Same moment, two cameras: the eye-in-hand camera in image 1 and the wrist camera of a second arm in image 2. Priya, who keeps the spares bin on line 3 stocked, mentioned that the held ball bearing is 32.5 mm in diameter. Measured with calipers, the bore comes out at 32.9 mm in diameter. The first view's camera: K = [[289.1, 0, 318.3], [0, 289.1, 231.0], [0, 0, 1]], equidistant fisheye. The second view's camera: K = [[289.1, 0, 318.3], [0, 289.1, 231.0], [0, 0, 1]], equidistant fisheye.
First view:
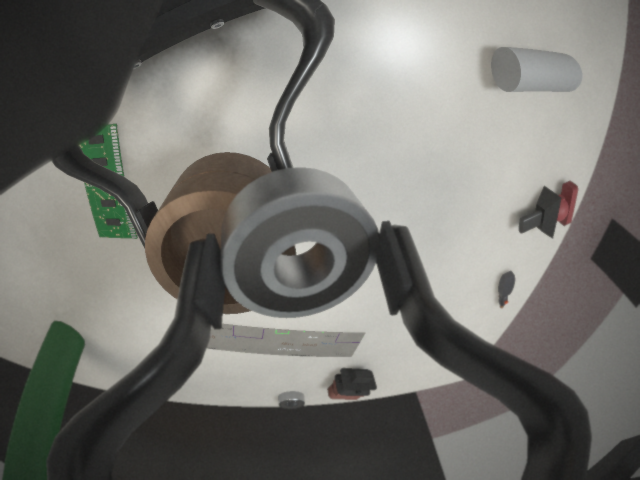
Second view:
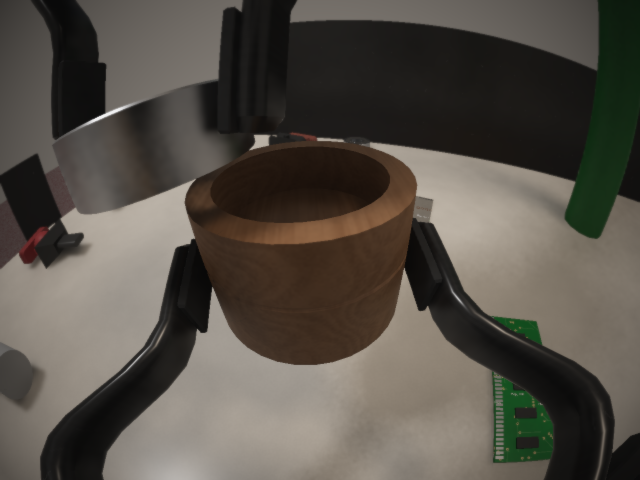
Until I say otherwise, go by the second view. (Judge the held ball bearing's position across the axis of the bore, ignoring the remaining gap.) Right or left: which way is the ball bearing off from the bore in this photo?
It's off to the left.
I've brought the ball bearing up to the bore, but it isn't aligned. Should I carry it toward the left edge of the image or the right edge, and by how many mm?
The right edge, 23.4 mm
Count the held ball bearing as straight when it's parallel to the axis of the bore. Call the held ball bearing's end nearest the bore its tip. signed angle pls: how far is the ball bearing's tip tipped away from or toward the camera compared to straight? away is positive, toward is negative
-5°
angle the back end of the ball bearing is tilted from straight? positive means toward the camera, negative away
-5°
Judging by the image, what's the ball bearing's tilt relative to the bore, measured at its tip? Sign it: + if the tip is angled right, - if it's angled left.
4°
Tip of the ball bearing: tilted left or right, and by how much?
Right by 4°
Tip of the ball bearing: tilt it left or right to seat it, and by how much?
Left by 4°
